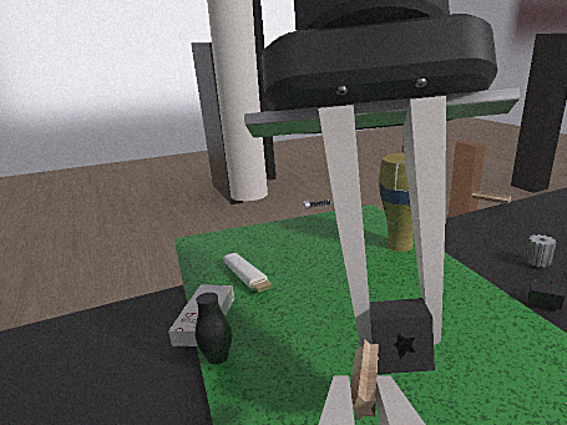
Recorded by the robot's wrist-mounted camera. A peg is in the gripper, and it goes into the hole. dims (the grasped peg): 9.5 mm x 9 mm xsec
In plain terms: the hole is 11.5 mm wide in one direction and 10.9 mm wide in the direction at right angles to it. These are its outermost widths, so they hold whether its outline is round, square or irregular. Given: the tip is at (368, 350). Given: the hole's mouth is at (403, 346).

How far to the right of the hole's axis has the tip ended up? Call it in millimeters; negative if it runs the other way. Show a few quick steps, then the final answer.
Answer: Tip at (368, 350), hole at (403, 346)
Gap along the axis ≈ 2.7 mm
Pushed straight in, it lands at (368, 347)
Its miss has a component of 35.2 px to the left
Scale that way ≈ 2.41 px/mm
Offset = 35.2 / 2.41 = 14.6 mm
Final answer: -14.6
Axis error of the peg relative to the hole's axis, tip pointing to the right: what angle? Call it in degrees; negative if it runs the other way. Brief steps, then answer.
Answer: Tip at (368, 350)
30 mm back along its center line: (364, 390)
If it were straight, that would be at (372, 388)
The difference has a component of 8.5 px to the left
At about 2.91 px/mm, that's 8.5 / 2.91 = 2.9 mm
Its rear end leans asin(2.9 / 30) = 6° that way, so its tip points to the right
Final answer: +6
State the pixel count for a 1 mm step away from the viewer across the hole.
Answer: 2.2
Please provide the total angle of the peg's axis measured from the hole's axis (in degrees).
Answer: 6°
